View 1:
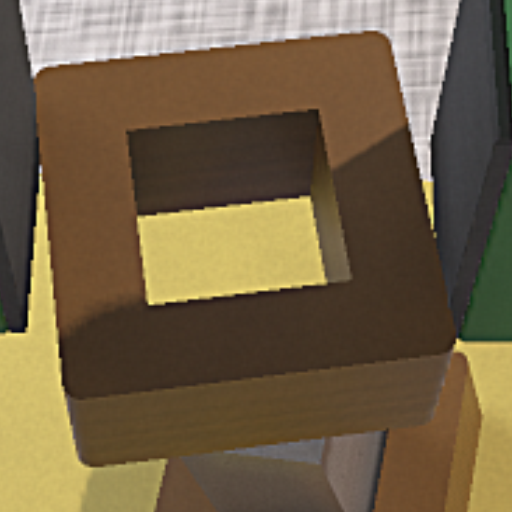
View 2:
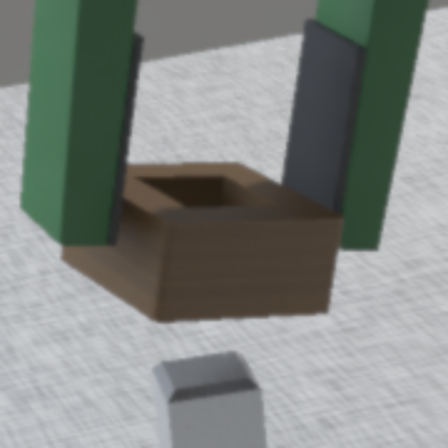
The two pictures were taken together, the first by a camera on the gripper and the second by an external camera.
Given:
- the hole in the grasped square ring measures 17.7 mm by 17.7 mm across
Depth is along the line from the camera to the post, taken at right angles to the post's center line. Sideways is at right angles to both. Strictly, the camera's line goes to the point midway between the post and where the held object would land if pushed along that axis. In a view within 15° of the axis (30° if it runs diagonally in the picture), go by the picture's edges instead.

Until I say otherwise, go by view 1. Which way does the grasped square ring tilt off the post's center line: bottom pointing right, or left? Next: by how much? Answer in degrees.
12 degrees left
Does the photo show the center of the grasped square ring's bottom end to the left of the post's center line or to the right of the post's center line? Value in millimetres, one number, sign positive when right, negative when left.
+2.1
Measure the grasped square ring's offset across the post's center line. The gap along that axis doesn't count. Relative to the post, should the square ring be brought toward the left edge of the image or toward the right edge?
It should be brought toward the left edge.
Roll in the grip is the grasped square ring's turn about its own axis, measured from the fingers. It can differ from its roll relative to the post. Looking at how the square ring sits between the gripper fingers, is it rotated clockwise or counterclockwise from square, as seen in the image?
Counterclockwise
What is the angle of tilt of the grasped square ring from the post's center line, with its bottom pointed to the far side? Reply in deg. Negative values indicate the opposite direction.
+7
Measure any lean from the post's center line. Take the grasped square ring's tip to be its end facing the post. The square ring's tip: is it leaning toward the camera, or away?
away
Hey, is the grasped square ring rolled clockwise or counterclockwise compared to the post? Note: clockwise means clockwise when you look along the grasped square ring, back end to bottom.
Counterclockwise
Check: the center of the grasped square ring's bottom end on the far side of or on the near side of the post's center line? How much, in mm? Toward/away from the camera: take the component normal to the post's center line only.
3.0 mm to the far side
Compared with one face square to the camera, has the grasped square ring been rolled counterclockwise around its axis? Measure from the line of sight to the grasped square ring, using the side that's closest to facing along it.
Yes
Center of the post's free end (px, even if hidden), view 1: [257, 377]
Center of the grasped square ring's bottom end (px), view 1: [234, 285]
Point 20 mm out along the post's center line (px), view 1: [211, 288]
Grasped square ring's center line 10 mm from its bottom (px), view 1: [235, 237]
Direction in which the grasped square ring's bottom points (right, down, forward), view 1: [-0.01, 0.49, 0.87]
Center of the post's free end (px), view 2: [204, 369]
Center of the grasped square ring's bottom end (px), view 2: [192, 286]
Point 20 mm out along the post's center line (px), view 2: [193, 256]
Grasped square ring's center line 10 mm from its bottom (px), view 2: [200, 228]
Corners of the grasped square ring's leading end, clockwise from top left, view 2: [56, 258], [226, 252], [332, 315], [155, 324]
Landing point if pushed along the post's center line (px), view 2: [200, 361]
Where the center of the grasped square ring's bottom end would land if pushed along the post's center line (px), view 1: [263, 344]
